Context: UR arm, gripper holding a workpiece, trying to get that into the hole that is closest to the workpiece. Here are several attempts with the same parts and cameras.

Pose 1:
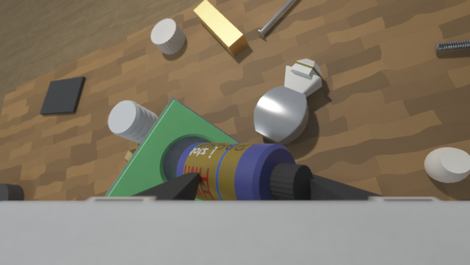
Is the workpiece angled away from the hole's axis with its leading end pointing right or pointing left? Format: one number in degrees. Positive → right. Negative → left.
-29

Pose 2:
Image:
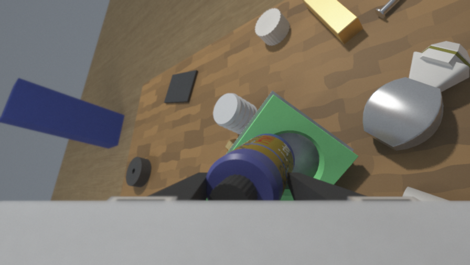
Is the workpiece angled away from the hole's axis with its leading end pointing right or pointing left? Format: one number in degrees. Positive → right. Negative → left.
12

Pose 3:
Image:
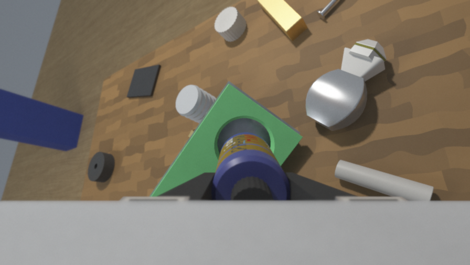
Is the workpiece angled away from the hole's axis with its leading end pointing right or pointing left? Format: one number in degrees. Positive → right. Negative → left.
0

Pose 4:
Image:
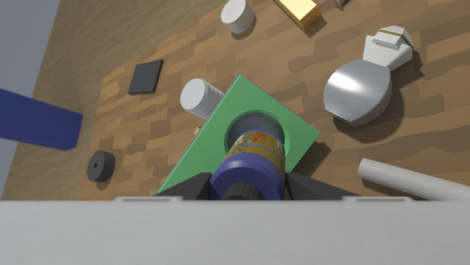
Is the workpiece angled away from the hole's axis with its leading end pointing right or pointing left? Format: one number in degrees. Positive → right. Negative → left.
12

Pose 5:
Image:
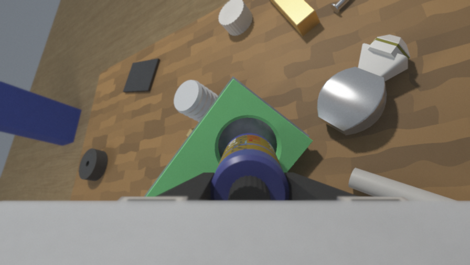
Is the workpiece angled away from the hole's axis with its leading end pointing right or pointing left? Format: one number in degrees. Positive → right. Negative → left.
3

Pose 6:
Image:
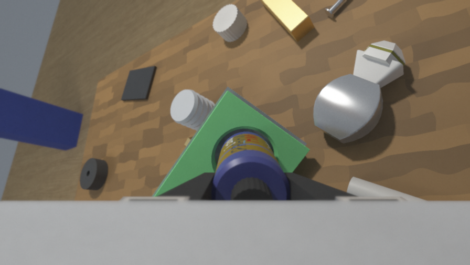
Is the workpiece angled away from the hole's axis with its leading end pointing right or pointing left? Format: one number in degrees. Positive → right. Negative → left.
0
